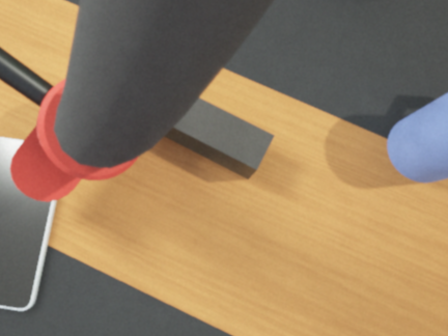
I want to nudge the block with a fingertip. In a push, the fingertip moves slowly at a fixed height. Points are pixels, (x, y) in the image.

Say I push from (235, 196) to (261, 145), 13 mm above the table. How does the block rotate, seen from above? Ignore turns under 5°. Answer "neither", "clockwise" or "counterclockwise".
counterclockwise
